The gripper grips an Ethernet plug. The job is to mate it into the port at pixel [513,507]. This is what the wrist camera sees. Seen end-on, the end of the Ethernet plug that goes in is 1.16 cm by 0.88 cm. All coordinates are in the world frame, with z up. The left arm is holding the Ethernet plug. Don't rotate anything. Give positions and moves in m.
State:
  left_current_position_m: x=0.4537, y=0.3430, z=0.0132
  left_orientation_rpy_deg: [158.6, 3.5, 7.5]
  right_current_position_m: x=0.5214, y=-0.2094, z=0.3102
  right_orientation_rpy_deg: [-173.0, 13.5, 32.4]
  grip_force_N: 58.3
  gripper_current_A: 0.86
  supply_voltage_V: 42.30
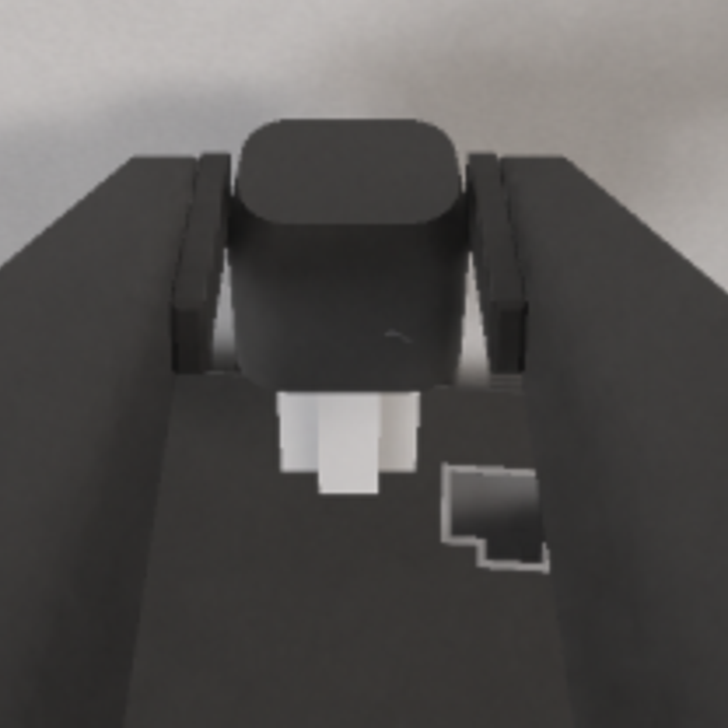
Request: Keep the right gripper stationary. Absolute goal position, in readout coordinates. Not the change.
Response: x=0.5214, y=-0.2094, z=0.3102
